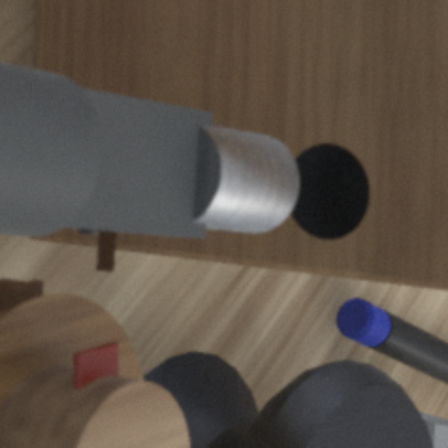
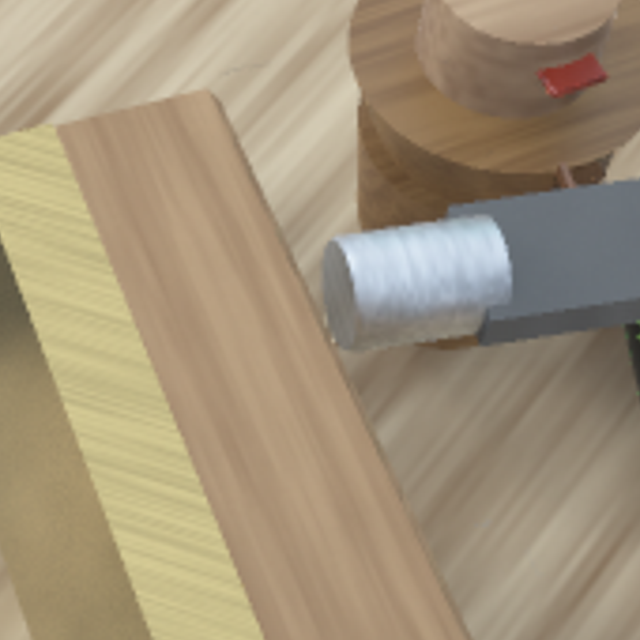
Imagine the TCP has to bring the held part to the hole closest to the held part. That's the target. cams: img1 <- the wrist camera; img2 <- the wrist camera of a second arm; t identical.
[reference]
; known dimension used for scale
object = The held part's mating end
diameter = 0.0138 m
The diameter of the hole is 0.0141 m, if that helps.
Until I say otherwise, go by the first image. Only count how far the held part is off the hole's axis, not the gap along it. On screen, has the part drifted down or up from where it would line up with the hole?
Up
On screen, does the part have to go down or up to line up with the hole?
Down
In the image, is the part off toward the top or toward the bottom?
Top
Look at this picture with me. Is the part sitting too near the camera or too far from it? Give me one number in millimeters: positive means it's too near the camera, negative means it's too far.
-3.4 mm
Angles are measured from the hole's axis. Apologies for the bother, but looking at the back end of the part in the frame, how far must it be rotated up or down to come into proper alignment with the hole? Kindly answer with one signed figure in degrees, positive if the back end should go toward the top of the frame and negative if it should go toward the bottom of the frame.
-6°
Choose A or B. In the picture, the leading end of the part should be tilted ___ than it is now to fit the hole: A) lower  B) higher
B
